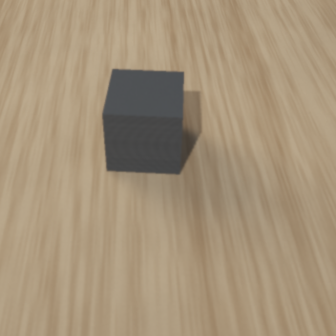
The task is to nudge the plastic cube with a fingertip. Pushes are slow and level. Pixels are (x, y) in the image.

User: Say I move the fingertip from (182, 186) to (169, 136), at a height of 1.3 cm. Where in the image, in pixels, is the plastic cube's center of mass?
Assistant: (145, 120)

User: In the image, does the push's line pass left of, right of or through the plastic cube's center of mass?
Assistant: Right of it

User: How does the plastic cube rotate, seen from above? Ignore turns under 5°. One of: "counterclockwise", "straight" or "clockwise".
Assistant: counterclockwise
